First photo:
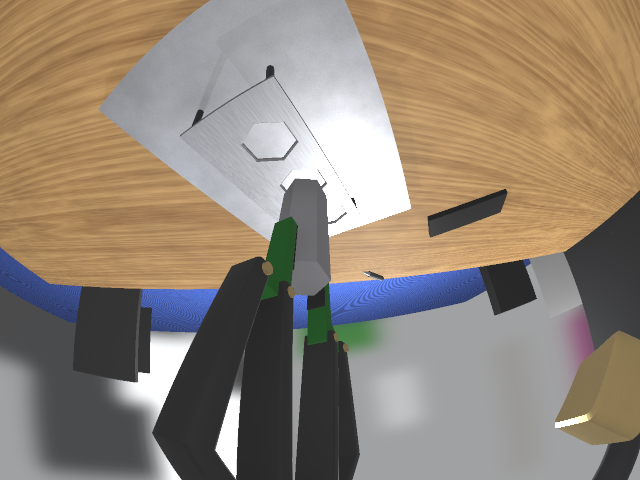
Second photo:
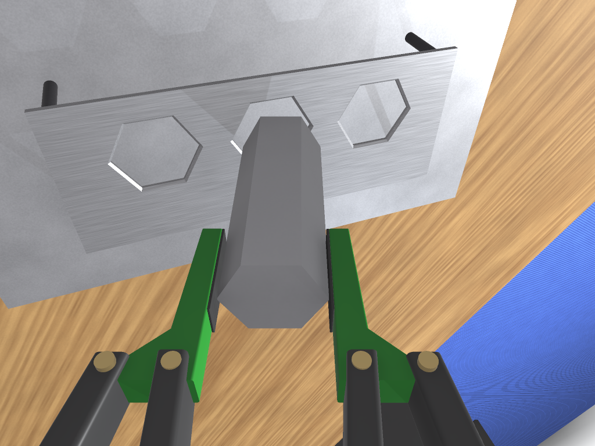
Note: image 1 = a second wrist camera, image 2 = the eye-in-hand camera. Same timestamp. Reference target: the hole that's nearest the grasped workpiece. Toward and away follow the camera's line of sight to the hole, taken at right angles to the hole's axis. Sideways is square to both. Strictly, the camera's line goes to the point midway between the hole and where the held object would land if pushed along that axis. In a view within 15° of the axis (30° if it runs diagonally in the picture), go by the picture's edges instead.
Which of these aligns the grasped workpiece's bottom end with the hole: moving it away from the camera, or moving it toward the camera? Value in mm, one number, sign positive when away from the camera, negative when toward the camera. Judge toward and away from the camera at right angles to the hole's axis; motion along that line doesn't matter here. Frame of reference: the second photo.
-0.3
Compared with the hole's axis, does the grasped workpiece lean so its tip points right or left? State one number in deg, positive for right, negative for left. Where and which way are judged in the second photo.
18
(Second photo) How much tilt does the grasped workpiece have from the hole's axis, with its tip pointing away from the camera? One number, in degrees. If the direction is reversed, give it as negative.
10
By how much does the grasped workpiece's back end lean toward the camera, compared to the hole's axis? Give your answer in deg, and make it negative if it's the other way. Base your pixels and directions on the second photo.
10
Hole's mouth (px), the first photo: (303, 184)
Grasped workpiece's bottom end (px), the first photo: (305, 195)
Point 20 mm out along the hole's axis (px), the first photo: (306, 205)
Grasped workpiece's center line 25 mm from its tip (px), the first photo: (303, 215)
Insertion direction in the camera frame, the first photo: [-0.13, -0.86, 0.49]
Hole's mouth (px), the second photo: (272, 133)
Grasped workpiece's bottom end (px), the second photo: (281, 146)
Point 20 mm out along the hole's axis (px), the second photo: (288, 159)
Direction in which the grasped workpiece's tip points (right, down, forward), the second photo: [0.00, -0.66, 0.75]
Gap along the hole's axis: 10.3 mm
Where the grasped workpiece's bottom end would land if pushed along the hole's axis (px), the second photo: (274, 133)
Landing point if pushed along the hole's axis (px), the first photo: (303, 184)
